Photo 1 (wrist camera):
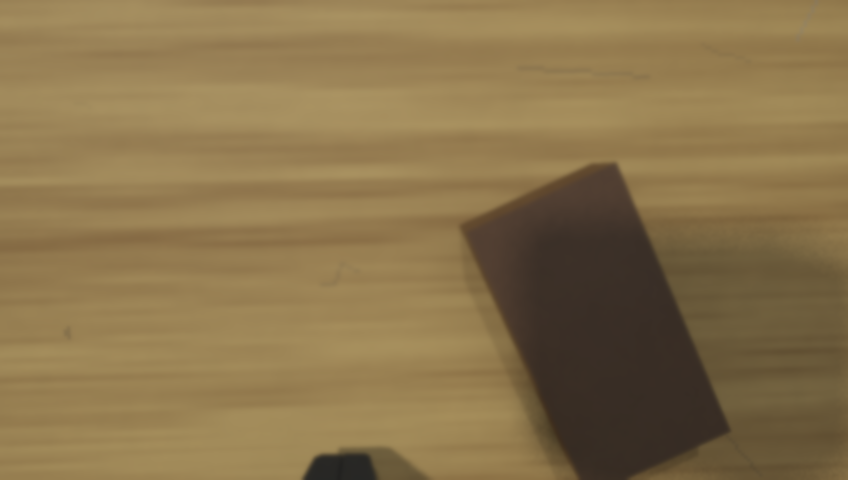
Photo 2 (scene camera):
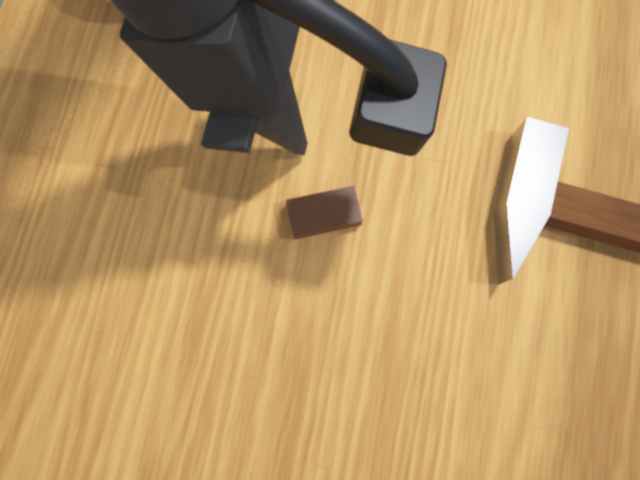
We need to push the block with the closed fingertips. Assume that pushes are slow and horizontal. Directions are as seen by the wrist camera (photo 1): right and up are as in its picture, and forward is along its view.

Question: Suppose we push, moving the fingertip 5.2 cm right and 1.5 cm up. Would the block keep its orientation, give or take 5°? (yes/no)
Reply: no
